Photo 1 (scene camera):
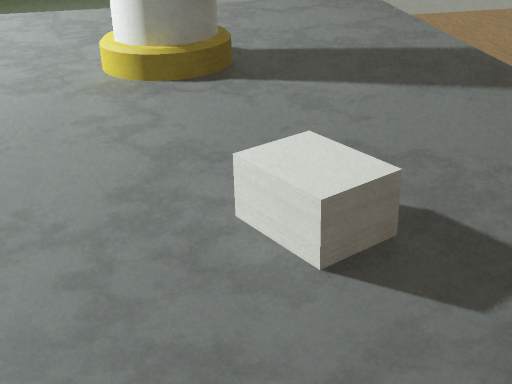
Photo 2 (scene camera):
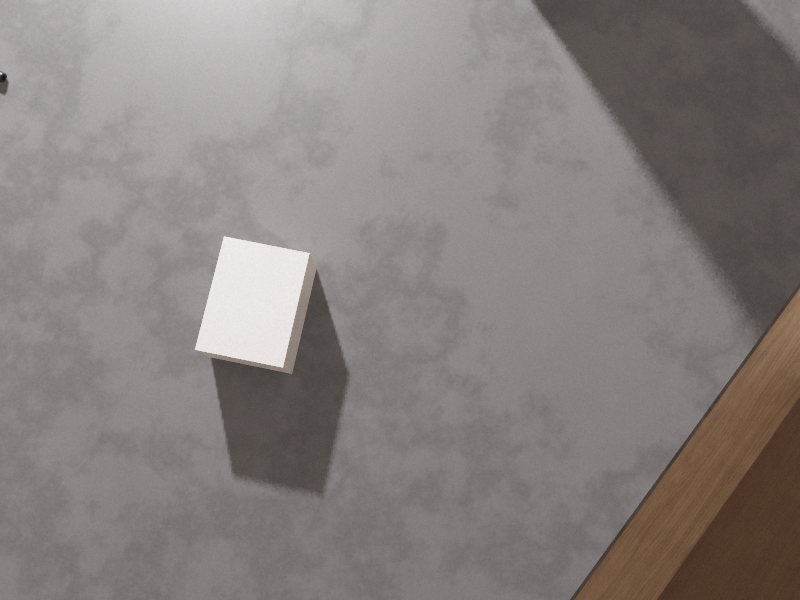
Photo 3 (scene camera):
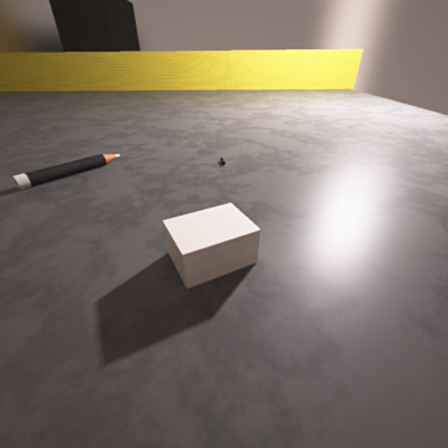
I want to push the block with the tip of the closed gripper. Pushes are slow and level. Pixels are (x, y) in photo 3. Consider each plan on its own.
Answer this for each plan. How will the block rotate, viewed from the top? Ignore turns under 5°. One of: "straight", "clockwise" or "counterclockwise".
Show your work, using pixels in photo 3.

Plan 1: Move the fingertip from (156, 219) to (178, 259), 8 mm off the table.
Center of mass: (211, 241)
Looking along the push, its line passes 22 mm right of the center of mass.
Pushing on the right turns it counterclockwise.
Answer: counterclockwise

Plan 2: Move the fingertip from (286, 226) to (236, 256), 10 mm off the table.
Center of mass: (211, 241)
Looking along the push, its line passes 19 mm left of the center of mass.
Pushing on the left turns it clockwise.
Answer: clockwise
